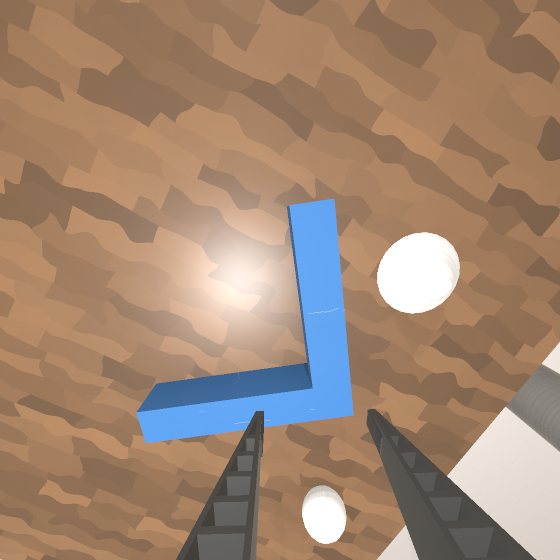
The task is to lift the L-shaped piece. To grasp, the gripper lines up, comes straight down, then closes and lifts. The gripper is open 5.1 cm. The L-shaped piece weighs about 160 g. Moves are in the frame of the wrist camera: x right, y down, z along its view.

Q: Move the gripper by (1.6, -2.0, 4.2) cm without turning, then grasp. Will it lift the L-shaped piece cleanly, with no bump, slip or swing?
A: Yes

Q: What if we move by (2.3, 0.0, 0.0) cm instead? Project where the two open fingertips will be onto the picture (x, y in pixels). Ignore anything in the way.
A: (310, 417) and (413, 416)

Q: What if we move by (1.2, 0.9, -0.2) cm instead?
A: (287, 440) and (392, 438)

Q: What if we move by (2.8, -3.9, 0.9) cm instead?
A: (317, 335) and (414, 334)

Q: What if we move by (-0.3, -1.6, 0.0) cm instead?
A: (257, 386) and (360, 385)

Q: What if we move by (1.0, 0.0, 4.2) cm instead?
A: (283, 384) and (361, 383)

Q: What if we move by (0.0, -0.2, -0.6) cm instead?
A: (263, 421) and (370, 419)

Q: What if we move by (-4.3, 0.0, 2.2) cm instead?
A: (191, 398) and (279, 397)

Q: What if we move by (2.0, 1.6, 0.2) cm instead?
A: (305, 448) and (406, 446)
